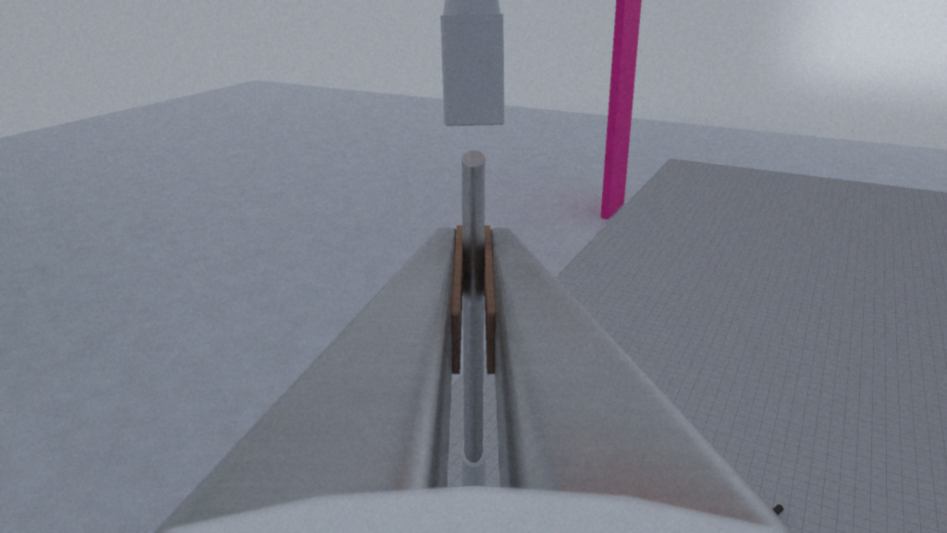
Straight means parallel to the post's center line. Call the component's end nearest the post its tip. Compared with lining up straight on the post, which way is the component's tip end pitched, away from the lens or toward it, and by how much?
Toward the lens, 10°
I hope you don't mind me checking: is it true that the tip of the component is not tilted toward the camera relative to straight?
No
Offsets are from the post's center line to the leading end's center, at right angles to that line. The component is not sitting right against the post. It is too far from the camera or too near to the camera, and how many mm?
Too near to the camera, by 2.9 mm.
